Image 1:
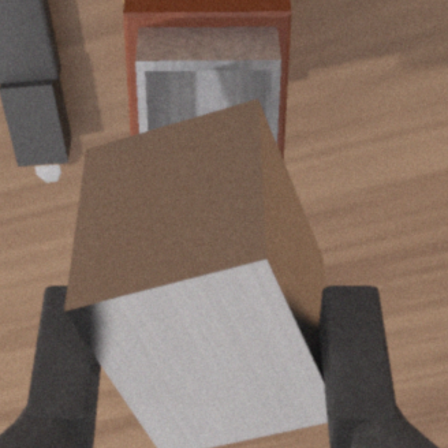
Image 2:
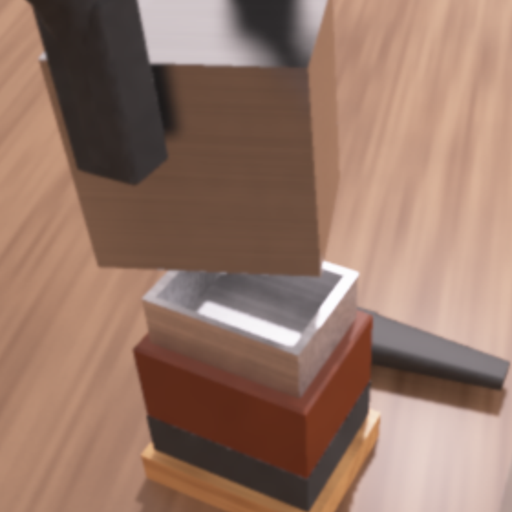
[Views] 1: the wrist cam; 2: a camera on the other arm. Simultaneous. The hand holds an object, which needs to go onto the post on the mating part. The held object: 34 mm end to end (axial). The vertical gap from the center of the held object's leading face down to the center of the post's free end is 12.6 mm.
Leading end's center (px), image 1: (210, 204)
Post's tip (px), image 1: (208, 139)
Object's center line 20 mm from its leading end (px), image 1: (210, 294)
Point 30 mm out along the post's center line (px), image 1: (211, 257)
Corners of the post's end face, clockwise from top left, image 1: (135, 61), (281, 60), (273, 209), (143, 210)
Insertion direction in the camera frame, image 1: [-0.02, -0.66, 0.75]
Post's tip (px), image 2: (252, 285)
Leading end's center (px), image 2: (226, 221)
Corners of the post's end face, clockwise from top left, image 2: (212, 225), (358, 273), (298, 355), (141, 298)
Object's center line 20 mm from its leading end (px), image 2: (209, 110)
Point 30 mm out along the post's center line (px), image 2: (240, 135)
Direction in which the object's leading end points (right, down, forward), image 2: [0.00, 0.70, 0.71]
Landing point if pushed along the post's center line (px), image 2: (232, 279)
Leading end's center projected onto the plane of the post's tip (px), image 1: (209, 158)

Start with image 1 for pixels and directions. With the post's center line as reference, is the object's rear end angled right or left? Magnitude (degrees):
1 degree left

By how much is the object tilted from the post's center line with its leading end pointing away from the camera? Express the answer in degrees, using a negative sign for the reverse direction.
-3

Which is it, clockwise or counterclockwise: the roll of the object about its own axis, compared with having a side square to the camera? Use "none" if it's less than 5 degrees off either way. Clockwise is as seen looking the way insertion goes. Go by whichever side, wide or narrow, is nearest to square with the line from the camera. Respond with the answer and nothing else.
Counterclockwise

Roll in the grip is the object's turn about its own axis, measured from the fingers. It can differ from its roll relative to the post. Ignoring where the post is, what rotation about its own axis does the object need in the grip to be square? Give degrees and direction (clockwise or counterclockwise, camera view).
20° clockwise

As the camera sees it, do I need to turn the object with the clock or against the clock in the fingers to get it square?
with

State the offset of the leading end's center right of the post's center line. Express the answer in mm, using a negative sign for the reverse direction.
0

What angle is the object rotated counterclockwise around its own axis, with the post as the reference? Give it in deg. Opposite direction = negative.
20

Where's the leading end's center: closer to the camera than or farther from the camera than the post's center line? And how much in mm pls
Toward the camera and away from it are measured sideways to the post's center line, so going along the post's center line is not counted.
4 mm farther

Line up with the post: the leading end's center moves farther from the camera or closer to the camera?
Closer
